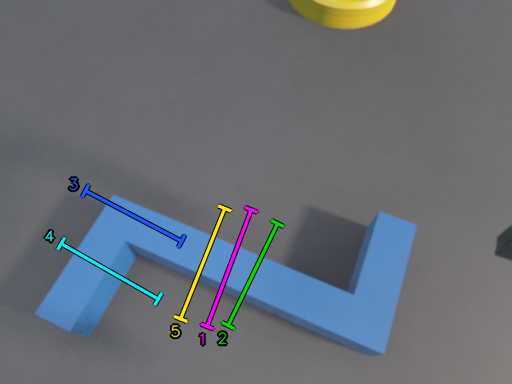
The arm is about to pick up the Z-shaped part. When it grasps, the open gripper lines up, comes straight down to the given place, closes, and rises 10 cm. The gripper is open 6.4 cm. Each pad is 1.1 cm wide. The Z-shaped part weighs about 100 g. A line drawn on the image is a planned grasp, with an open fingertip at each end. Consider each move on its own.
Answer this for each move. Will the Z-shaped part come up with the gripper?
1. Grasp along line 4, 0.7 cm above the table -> Yes.
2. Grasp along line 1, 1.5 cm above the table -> Yes.
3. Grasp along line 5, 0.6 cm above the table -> Yes.
